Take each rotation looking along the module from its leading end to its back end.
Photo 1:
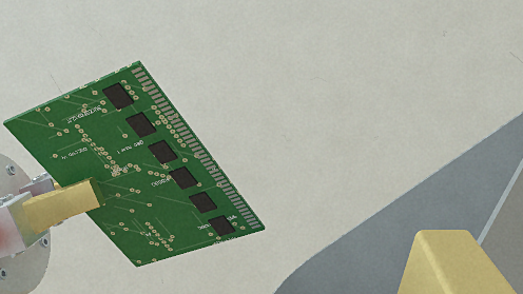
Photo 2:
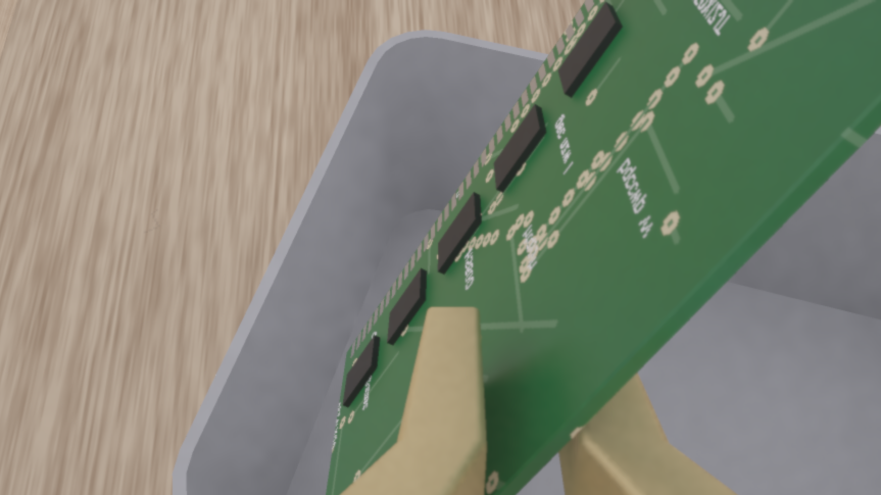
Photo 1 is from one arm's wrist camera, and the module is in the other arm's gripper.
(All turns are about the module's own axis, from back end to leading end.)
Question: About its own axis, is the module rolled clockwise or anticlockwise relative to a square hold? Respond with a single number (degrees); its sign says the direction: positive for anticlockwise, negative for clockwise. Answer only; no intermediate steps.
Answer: 30
